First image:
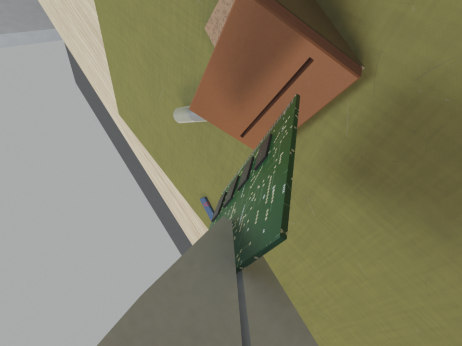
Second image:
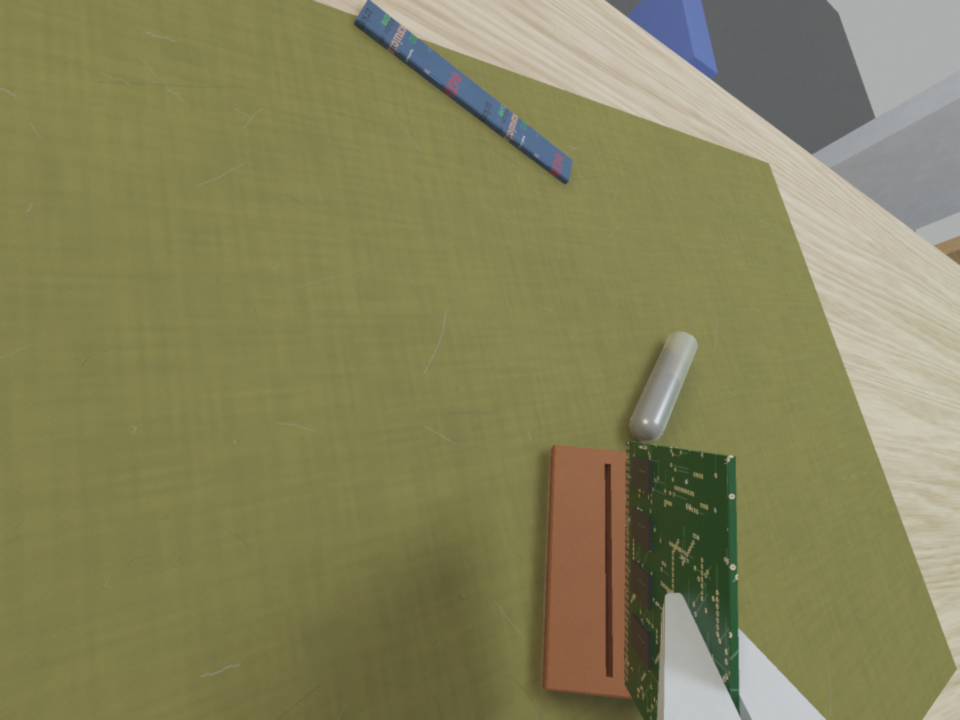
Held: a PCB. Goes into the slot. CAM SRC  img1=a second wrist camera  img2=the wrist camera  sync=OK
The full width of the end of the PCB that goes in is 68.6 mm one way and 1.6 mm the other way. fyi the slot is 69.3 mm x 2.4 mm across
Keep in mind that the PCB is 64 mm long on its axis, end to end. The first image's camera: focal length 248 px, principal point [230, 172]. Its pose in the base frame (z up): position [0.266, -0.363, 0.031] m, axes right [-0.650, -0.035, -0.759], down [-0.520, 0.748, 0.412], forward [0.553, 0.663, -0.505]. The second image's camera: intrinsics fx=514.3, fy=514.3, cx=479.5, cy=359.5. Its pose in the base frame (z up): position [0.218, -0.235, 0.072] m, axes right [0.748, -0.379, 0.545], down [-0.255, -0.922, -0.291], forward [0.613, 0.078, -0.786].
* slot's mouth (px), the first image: [268, 106]
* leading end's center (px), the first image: [253, 152]
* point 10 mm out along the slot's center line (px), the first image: [262, 119]
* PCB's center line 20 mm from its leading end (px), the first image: [245, 181]
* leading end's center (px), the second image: [627, 558]
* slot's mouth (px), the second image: [608, 562]
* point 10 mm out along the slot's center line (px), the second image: [616, 561]
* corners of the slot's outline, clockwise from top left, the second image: [604, 465], [610, 465], [613, 675], [605, 674]
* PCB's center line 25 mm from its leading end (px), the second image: [656, 586]
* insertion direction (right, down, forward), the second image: [-0.03, 0.40, 0.92]
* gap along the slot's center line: 31.2 mm
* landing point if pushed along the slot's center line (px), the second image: [601, 562]
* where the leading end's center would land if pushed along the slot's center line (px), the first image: [272, 108]
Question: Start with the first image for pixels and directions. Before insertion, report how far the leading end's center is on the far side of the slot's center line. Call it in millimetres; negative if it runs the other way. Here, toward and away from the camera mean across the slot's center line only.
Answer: +0.2
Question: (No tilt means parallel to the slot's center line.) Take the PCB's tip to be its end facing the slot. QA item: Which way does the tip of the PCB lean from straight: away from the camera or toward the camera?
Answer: The tip leans 17° away from the camera.
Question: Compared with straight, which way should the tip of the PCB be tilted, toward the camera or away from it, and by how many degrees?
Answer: Toward the camera, 17°
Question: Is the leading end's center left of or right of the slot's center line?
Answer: right
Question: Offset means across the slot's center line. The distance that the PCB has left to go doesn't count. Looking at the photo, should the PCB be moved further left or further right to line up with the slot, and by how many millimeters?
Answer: Further left, 2.4 mm
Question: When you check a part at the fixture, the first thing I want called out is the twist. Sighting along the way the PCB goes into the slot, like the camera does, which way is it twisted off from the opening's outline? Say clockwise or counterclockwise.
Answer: counterclockwise
